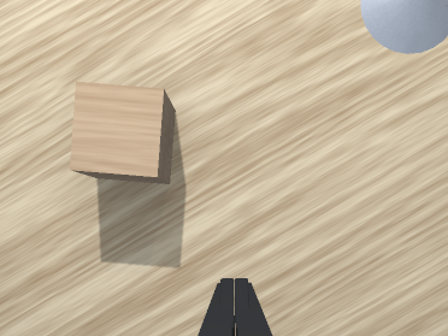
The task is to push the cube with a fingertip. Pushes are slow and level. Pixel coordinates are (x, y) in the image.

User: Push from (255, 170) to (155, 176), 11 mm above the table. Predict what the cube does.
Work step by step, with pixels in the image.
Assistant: In the image, it goes mostly left.
The center of mass is at (127, 137). Projected to the push's height, it's at (131, 141).
The push's line passes below the center of mass.
Pushing left, below the center of mass, turns it clockwise.
Answer: It slides, and turns clockwise by about 25° (seen from above).
